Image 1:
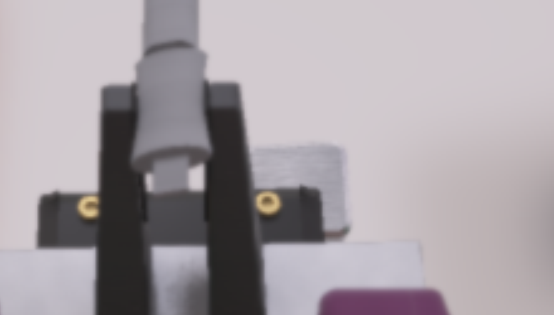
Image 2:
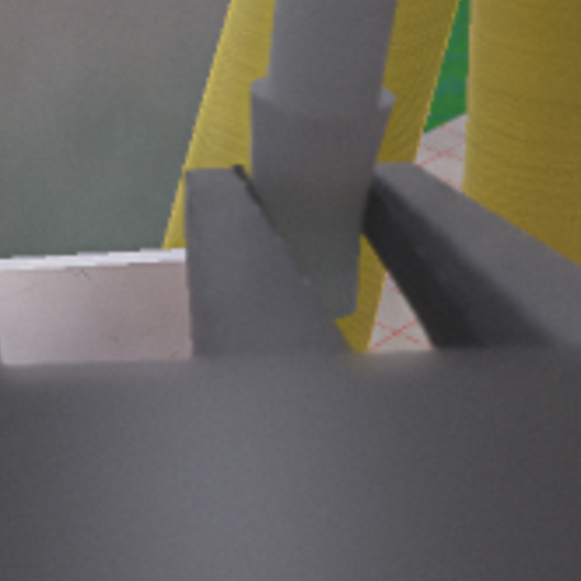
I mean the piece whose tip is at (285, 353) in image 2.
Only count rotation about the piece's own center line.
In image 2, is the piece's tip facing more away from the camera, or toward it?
away
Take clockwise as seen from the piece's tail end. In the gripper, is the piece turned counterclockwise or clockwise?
clockwise
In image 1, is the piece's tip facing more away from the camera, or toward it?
toward
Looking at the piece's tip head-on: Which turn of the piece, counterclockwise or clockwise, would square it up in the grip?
clockwise
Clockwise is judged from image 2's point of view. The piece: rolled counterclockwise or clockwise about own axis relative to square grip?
clockwise
